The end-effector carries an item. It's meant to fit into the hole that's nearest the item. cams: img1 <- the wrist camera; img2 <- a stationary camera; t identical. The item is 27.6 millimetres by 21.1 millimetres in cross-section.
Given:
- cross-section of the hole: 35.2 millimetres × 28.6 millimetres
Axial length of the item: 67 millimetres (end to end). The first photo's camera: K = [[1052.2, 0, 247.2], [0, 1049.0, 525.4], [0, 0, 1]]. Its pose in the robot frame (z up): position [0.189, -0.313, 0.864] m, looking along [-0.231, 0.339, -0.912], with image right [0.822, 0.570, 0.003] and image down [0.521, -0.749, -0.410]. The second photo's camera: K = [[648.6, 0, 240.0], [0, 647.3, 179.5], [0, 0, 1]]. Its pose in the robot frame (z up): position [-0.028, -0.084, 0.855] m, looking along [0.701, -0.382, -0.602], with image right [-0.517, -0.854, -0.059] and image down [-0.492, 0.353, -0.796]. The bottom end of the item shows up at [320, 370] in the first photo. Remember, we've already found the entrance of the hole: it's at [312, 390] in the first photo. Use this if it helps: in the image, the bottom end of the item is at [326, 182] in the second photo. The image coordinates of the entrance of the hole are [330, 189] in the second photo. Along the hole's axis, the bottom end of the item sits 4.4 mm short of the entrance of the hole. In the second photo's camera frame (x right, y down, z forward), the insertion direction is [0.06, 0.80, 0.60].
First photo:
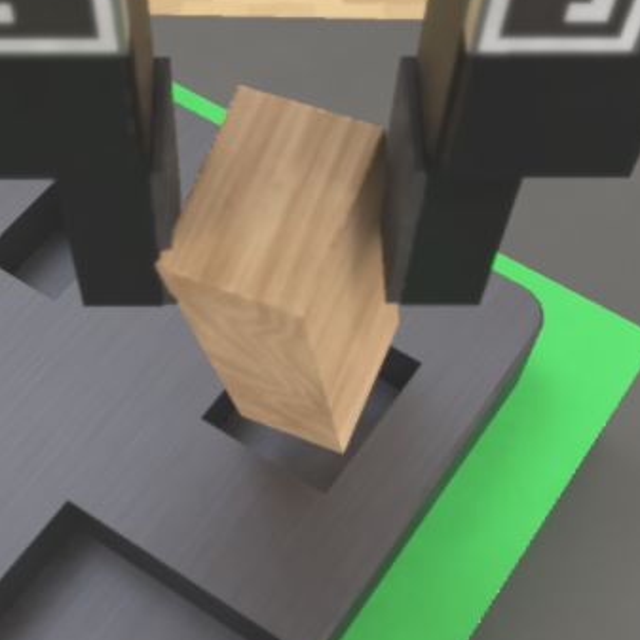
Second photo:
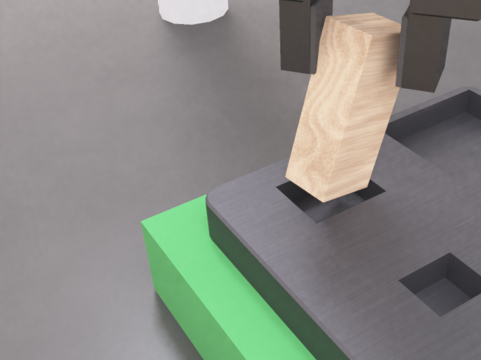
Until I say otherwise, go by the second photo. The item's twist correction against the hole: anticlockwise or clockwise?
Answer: The twist correction is clockwise.

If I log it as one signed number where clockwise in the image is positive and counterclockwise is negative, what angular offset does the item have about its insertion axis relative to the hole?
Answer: -10°

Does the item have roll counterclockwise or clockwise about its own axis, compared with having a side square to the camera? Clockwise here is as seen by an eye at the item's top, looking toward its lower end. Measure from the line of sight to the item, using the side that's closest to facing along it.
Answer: clockwise

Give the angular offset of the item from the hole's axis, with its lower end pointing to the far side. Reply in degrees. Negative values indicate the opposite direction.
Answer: -9

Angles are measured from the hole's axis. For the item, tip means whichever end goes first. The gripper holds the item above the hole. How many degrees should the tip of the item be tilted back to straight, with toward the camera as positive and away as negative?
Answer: -9°

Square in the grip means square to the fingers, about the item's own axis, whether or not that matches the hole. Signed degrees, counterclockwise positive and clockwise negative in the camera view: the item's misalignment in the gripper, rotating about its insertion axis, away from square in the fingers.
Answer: -24°

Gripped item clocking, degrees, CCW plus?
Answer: -24°

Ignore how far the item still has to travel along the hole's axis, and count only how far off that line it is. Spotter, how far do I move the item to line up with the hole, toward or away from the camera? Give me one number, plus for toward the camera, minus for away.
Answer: -1.4 mm

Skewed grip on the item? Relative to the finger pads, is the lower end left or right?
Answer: left
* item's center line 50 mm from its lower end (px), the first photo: [286, 254]
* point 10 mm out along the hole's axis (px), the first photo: [316, 362]
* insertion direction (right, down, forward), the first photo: [0.00, 0.41, 0.91]
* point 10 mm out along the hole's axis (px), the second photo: [330, 169]
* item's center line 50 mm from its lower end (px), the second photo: [360, 67]
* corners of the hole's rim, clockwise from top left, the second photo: [275, 186], [342, 158], [386, 191], [316, 223]
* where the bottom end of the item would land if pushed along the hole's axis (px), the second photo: [326, 191]
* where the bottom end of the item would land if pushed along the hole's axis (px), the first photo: [318, 382]

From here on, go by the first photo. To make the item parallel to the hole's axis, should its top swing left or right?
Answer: right

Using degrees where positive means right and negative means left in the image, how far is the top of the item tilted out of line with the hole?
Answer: -8°
